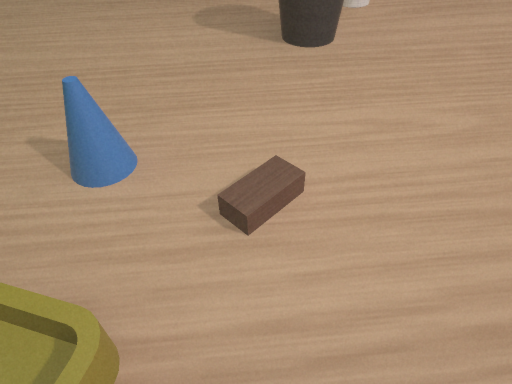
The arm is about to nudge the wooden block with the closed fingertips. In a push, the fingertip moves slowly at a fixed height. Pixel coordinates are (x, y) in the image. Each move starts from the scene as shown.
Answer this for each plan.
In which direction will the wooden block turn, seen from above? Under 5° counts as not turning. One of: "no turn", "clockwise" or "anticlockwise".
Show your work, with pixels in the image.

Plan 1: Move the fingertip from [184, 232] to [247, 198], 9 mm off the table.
Center of mass: [262, 193]
The line of the push goes through the center of mass.
That leaves almost no lever to turn it.
Answer: no turn

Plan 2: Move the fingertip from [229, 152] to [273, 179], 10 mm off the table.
Center of mass: [262, 193]
Looking along the push, its line passes 10 mm left of the center of mass.
Pushing on the left turns it clockwise.
Answer: clockwise

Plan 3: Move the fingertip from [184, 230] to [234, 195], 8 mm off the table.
Center of mass: [262, 193]
Looking along the push, its line passes 9 mm left of the center of mass.
Pushing on the left turns it clockwise.
Answer: clockwise

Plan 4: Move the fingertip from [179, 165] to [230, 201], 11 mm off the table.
Center of mass: [262, 193]
Looking along the push, its line passes 19 mm right of the center of mass.
Pushing on the right turns it counterclockwise.
Answer: anticlockwise

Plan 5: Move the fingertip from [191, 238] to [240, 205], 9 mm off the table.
Center of mass: [262, 193]
The line of the push goes through the center of mass.
That leaves almost no lever to turn it.
Answer: no turn

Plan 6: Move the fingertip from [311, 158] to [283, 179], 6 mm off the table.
Center of mass: [262, 193]
The line of the push goes through the center of mass.
That leaves almost no lever to turn it.
Answer: no turn

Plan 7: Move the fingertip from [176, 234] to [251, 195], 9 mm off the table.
Center of mass: [262, 193]
The line of the push goes through the center of mass.
That leaves almost no lever to turn it.
Answer: no turn

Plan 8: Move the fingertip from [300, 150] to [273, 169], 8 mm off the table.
Center of mass: [262, 193]
Looking along the push, its line passes 9 mm right of the center of mass.
Pushing on the right turns it counterclockwise.
Answer: anticlockwise
